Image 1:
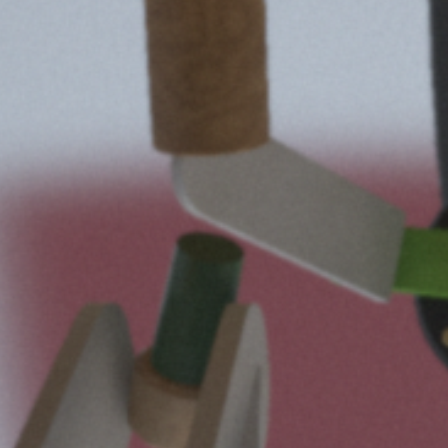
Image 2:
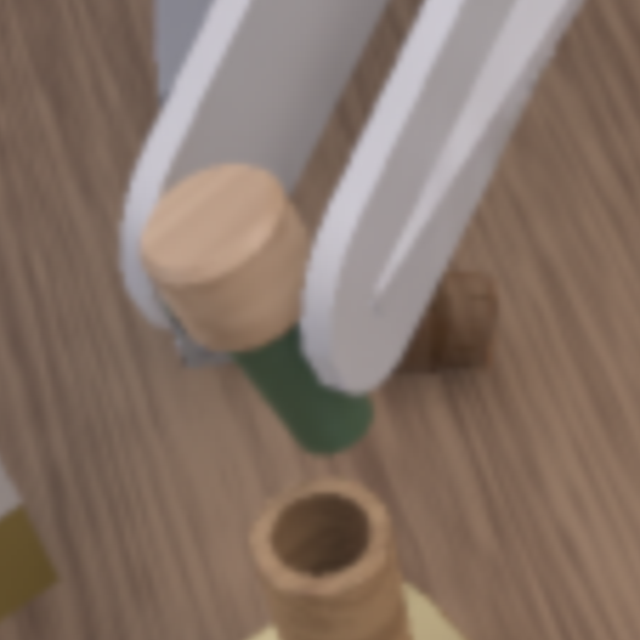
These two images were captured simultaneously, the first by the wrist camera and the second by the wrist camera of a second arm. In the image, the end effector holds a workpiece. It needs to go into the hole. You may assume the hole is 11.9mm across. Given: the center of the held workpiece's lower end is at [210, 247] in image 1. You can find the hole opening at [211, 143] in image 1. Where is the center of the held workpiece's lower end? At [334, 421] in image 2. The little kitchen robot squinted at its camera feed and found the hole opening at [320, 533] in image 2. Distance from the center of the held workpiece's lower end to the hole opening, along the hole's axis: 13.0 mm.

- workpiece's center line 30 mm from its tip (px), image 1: [176, 426]
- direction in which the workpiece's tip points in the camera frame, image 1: [0.27, -0.88, -0.38]
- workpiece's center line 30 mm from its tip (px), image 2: [205, 216]
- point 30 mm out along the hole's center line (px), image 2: [276, 356]
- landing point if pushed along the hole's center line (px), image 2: [349, 493]
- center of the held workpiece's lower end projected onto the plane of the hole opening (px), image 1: [204, 154]

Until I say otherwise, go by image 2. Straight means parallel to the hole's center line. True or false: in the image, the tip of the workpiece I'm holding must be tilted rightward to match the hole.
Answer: False

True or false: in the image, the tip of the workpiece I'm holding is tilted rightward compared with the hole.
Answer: True

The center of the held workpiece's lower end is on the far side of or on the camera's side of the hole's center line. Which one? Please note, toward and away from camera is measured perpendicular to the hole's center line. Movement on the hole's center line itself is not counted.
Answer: far side

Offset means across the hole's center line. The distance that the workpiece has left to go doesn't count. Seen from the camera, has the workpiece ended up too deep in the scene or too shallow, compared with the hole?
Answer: Too deep

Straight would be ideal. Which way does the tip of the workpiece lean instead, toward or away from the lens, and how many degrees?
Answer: Toward the lens, 6°
